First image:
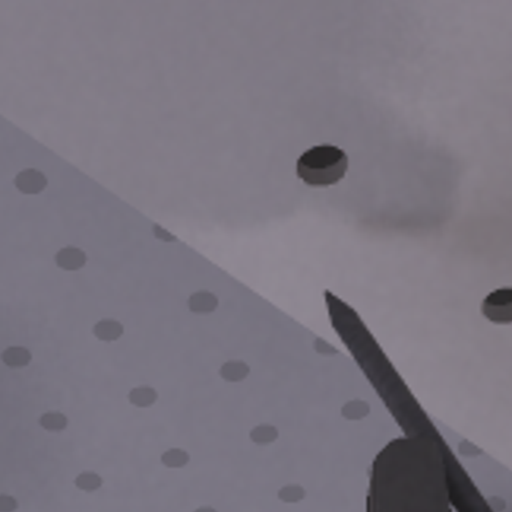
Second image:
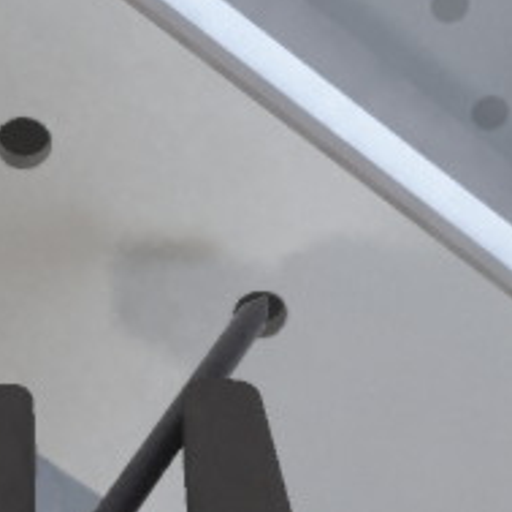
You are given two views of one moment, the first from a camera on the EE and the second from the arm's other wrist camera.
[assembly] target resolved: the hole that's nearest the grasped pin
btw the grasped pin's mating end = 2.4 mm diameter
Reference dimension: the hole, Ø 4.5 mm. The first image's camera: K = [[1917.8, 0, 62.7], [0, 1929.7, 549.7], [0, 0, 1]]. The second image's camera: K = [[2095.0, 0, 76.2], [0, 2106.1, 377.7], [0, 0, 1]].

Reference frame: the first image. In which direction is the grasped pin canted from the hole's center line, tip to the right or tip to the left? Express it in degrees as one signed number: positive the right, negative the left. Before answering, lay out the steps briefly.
Tip at [325, 291]
20 mm back along its center line: [435, 453]
If it were straight, that would be at [345, 460]
The difference has a component of 91.0 px to the right
At about 12.61 px/mm, that's 91.0 / 12.61 = 7.2 mm
Its rear end leans asin(7.2 / 20) = 21° that way, so its tip points to the left
Answer: -21

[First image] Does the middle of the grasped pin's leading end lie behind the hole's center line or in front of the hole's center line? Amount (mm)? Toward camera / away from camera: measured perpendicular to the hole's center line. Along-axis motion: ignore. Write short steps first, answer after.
The first image: tip at [325, 291], hole at [322, 167]
The second image: tip at [266, 297], hole at [260, 315]
Let g be the gap along the axis, d the offset away from the first image's camera, and s the offset to the right in the first image
s ≈ -1.0 mm
In the first image it looks 10.5 mm out along the axis: 0.63 g + 0.78 d = 10.5
In the second image it looks -1.3 mm out along the axis: 0.49 g - 0.87 d + 0.04 s = -1.3
Solving: g = 8.8 mm, d = 6.4 mm
Answer: Behind, 6.4 mm

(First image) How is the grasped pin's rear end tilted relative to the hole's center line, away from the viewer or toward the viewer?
Away
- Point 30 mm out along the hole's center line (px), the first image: [353, 414]
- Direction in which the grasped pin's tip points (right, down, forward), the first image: [-0.37, -0.73, 0.58]
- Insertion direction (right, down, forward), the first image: [0.01, -0.76, 0.65]
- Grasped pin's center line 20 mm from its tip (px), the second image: [179, 420]
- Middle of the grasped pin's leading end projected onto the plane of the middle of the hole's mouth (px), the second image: [258, 244]
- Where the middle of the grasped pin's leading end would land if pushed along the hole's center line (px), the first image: [317, 225]
